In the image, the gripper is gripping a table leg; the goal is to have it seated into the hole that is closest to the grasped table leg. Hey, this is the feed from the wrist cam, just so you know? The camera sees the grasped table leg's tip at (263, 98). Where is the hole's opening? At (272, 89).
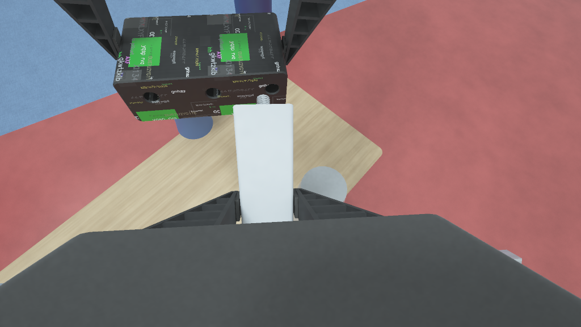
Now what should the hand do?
Swing the table leg's tail end 4 degrees to the right, pivoting on its tip. Shift the table leg 6.4 mm to the right and 5.6 mm away from the viewer. Then push it straight in.
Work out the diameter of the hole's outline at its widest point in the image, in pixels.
13
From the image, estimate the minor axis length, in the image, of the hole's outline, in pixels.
9
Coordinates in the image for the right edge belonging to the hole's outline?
(278, 88)
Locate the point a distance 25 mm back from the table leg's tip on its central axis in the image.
(264, 133)
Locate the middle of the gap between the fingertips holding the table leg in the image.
(266, 198)
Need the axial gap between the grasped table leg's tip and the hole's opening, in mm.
11.0
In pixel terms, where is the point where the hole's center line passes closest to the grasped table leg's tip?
(274, 102)
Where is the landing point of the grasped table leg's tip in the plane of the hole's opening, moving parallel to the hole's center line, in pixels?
(261, 84)
